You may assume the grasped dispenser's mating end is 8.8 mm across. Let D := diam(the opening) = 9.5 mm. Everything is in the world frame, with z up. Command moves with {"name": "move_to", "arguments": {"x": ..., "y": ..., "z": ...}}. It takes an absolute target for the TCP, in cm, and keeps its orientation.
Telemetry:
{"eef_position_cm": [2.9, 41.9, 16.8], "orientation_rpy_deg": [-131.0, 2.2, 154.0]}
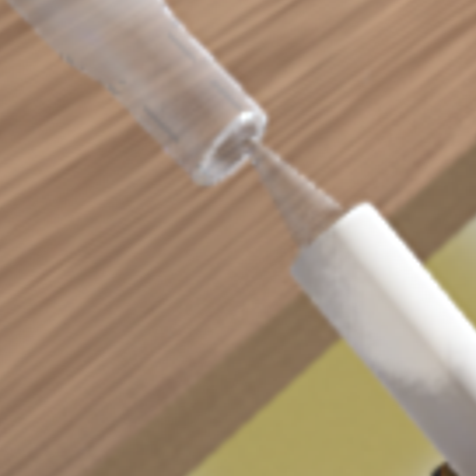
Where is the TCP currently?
[2.9, 41.9, 16.8]
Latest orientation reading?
[-131.0, 2.2, 154.0]
